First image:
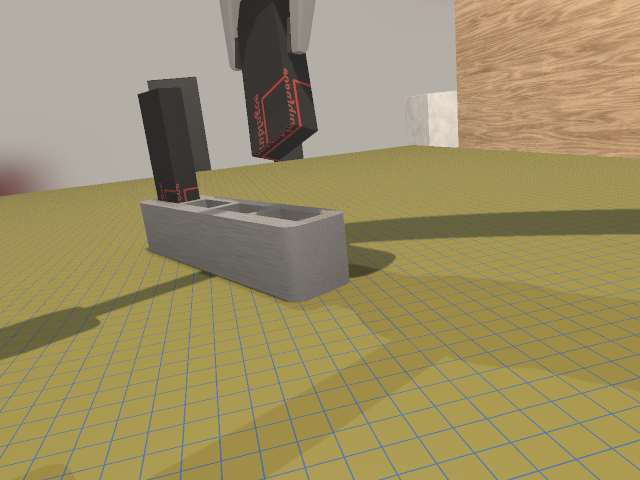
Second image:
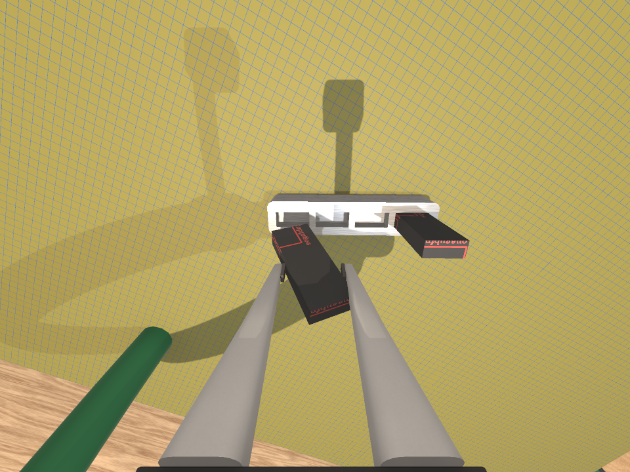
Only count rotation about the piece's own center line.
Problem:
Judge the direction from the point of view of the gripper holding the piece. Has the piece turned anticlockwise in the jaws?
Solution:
no
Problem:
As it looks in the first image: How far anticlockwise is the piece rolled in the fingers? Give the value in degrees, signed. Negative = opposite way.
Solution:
4
